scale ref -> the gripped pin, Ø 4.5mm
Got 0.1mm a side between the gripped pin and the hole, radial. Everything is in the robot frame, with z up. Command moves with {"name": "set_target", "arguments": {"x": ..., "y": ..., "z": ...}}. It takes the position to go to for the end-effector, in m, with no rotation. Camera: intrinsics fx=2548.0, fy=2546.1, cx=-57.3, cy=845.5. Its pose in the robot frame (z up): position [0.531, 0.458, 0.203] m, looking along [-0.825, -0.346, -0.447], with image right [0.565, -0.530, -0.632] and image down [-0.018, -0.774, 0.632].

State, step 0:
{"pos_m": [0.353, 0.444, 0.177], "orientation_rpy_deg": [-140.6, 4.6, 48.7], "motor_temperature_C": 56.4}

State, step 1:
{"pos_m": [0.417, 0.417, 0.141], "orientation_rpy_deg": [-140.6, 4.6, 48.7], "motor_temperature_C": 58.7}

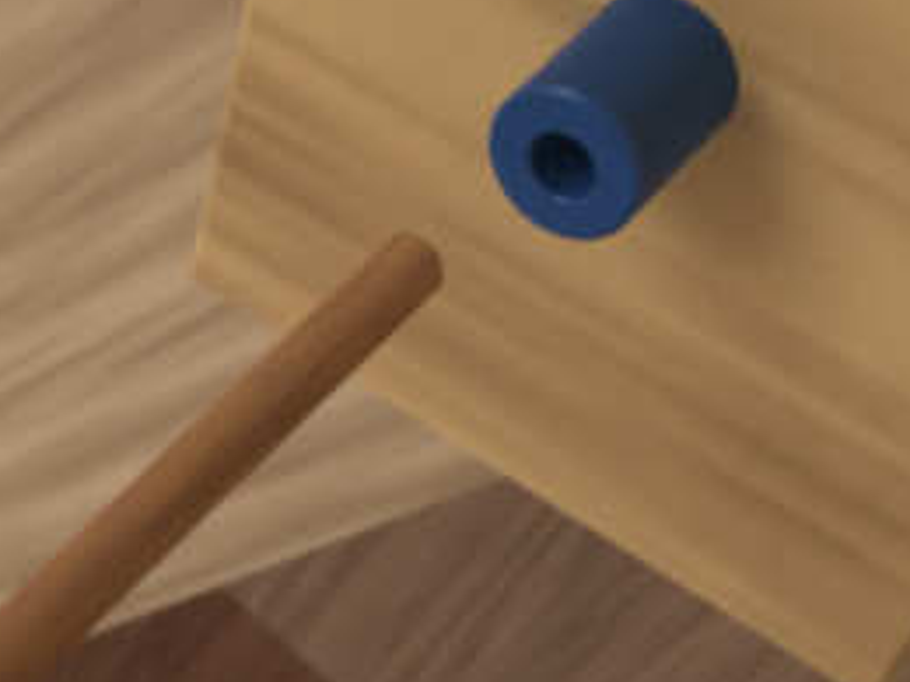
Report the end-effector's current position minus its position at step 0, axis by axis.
[0.064, -0.027, -0.036]
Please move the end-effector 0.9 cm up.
{"name": "set_target", "arguments": {"x": 0.417, "y": 0.417, "z": 0.150}}
